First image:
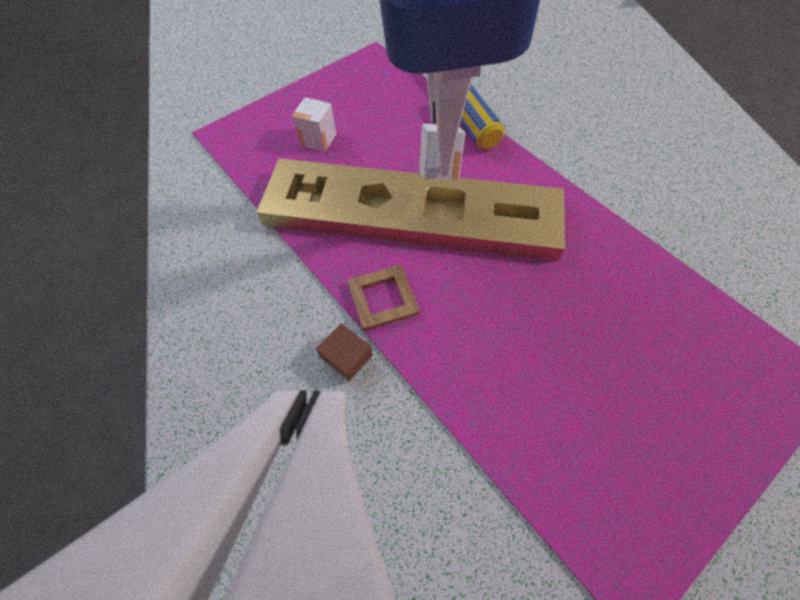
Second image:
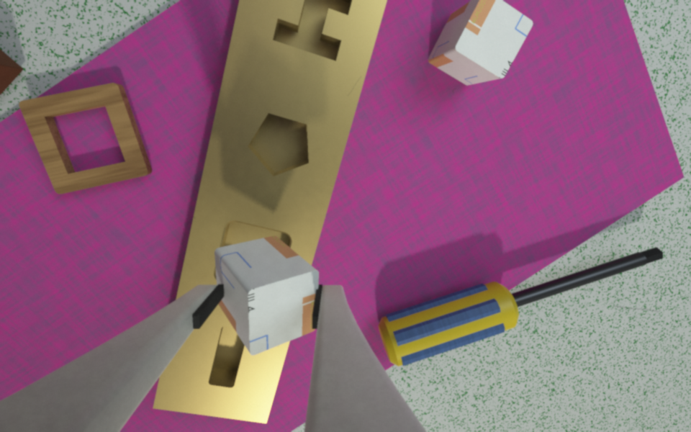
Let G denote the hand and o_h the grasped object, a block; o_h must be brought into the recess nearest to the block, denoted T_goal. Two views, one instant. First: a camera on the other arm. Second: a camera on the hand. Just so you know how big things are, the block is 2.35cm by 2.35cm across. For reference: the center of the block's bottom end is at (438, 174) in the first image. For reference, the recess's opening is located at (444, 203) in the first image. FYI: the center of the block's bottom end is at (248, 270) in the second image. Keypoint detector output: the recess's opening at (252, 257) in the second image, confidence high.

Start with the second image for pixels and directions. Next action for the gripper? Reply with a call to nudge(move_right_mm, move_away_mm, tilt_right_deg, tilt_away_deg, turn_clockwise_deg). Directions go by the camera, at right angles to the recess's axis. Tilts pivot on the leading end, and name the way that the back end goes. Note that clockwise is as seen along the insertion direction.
nudge(0.3, 5.7, -29, 1, 16)
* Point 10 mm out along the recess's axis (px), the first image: (445, 193)
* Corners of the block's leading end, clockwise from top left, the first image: (418, 168), (451, 169), (459, 179), (423, 178)
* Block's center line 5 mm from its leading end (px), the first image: (439, 166)
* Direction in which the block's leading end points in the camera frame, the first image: [-0.06, 0.85, 0.52]
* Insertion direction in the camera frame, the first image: [0.02, 0.49, 0.87]
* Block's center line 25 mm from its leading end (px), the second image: (279, 305)
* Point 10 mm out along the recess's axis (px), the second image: (250, 266)
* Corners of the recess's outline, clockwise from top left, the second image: (227, 220), (292, 235), (276, 292), (213, 280)
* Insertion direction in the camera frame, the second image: [-0.13, -0.23, 0.96]
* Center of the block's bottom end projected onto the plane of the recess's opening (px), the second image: (255, 245)
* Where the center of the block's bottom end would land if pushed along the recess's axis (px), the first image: (436, 202)
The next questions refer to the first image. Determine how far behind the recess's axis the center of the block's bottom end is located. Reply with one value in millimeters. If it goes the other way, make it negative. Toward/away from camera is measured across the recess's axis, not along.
+0.2
